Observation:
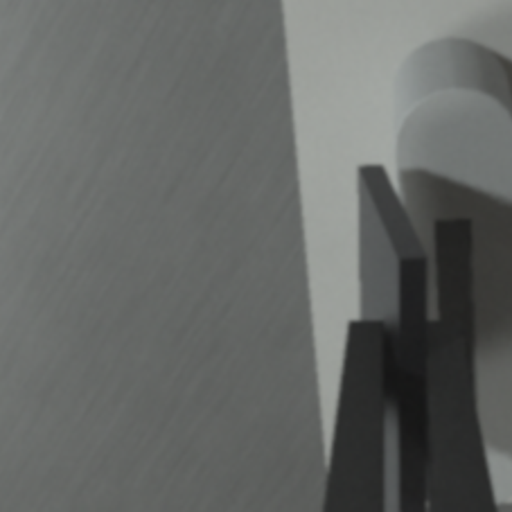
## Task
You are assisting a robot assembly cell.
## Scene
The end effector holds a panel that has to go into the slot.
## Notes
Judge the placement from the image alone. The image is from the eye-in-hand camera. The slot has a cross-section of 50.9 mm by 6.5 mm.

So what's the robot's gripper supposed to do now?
Swing the panel's rear end 9° left and 5° away from the camera, pivoting on its leading end. Turn it 3° counterclockwise, as seen from its rear end. Shift the panel 14.8 mm right and 15.2 mm away from the camera. Then push it straight in.
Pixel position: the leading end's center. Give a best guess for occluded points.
(371, 300)
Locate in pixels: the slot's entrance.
(457, 346)
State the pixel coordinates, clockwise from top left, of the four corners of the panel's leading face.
(357, 165), (382, 163), (383, 425), (360, 427)
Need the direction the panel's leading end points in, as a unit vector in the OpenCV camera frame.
[-0.15, -0.36, 0.92]
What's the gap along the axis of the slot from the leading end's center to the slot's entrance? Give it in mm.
9.1 mm
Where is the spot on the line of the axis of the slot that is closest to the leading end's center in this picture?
(460, 372)
